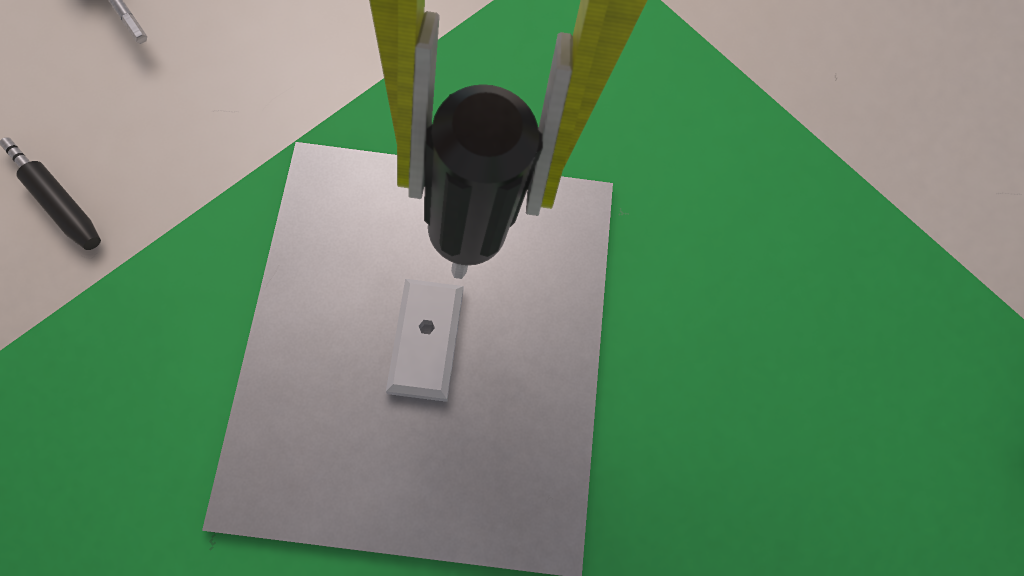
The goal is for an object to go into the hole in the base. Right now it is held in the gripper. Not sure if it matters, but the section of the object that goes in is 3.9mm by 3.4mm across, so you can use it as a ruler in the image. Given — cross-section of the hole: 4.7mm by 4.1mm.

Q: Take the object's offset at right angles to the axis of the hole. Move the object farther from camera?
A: No

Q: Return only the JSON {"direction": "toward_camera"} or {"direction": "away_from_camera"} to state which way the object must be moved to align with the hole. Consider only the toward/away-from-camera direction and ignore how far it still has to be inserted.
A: {"direction": "toward_camera"}

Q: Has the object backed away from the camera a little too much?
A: Yes

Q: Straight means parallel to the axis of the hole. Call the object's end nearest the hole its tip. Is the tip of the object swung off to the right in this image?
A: No.

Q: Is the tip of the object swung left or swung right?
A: It's swung left.

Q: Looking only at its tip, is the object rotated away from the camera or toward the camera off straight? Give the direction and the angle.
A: Away from the camera, 5°

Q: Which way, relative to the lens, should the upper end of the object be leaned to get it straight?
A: Away from the lens

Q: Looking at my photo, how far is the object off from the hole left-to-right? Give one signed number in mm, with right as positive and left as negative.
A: +9.9 mm

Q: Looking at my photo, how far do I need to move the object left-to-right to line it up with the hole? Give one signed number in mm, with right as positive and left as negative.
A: -9.9 mm

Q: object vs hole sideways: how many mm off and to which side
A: 9.9 mm, right
